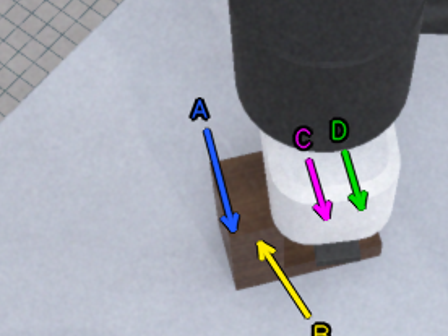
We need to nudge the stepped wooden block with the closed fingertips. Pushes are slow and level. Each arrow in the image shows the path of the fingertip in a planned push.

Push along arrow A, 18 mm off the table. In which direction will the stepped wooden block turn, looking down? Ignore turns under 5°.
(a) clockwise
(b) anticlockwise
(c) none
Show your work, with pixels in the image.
The push goes from [206, 130] to [233, 229].
In the image, it goes mostly down.
The center of mass is at [272, 224]. Projected to the push's height, it's at [272, 230].
The push's line passes left of the center of mass.
Pushing down, left of the center of mass, turns it counterclockwise.
Answer: b
